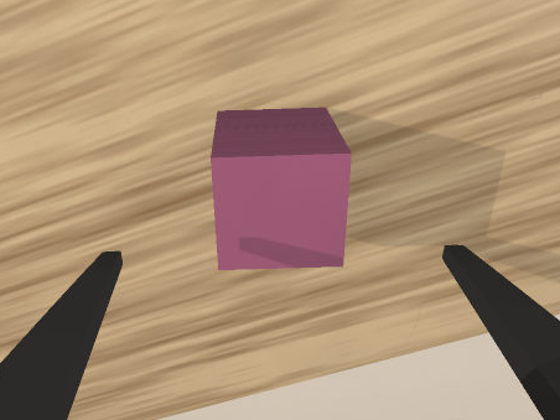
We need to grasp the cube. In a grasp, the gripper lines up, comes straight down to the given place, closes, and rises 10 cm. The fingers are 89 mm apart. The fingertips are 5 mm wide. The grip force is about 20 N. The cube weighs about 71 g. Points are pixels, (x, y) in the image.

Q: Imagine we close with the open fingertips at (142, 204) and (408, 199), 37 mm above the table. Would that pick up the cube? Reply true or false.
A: true
